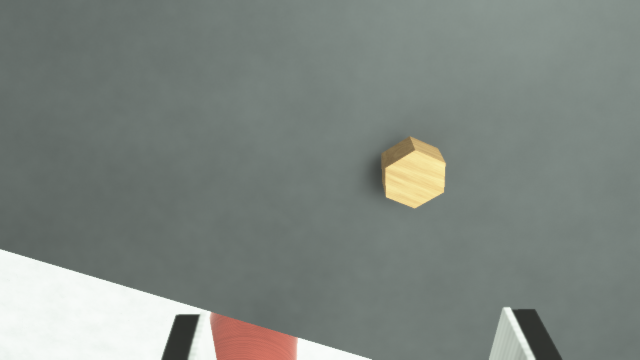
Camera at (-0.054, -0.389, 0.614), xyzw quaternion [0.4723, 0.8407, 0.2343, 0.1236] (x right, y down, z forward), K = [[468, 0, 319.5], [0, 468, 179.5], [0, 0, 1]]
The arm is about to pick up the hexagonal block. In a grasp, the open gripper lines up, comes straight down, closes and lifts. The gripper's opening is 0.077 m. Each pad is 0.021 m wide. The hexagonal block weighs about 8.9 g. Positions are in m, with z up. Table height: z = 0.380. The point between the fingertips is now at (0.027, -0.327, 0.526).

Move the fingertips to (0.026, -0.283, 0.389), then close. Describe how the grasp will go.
It's held firmly, and lifts cleanly.

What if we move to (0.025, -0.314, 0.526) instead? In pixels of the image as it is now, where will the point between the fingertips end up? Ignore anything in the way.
(395, 348)

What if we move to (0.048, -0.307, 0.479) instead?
(356, 291)
